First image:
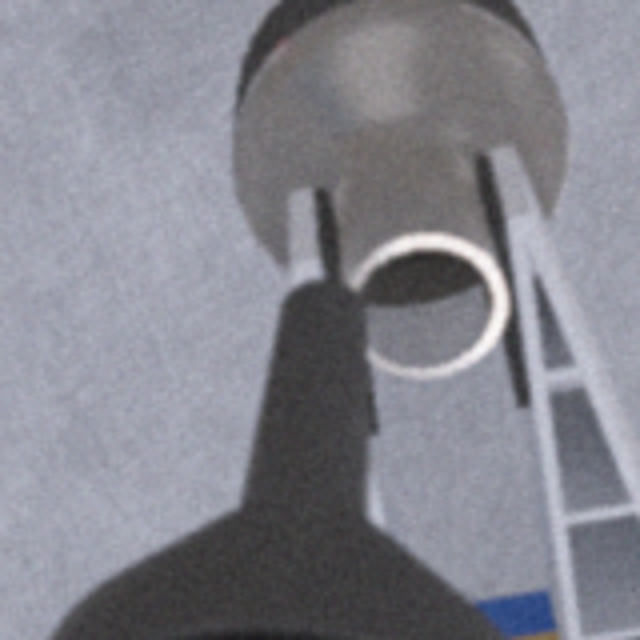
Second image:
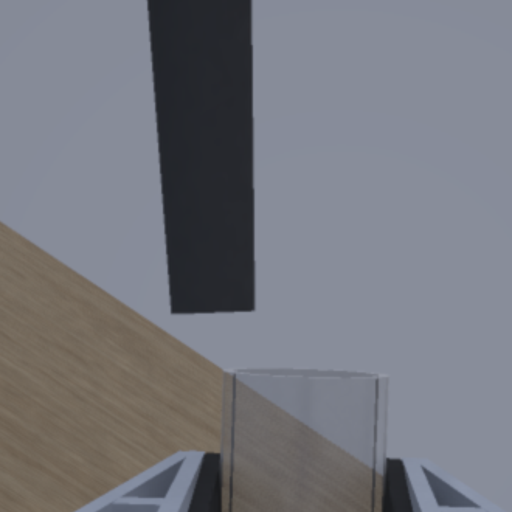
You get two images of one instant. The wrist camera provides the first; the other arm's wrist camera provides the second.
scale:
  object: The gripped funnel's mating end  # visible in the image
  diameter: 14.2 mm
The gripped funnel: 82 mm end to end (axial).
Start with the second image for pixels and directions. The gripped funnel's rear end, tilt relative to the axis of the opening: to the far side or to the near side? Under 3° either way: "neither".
neither
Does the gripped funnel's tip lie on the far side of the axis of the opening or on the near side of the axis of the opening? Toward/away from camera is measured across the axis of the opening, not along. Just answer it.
Far side
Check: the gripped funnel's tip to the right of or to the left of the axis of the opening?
Left
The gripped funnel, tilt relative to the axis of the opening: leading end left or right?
Right
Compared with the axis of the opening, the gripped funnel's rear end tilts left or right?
Left
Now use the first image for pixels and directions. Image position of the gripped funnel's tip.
(323, 316)
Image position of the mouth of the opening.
(424, 309)
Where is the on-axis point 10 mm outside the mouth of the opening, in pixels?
(431, 347)
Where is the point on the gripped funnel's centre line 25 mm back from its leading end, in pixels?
(312, 426)
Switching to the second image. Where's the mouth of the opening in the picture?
(306, 372)
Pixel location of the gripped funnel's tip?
(213, 312)
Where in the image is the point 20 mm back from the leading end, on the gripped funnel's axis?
(206, 164)
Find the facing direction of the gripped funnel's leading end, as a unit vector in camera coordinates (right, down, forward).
[0.04, 1.00, 0.04]
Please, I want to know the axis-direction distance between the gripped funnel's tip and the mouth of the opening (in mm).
7
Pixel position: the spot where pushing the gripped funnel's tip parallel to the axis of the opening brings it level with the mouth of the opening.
(211, 367)
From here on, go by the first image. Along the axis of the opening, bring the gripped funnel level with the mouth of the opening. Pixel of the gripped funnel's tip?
(321, 288)
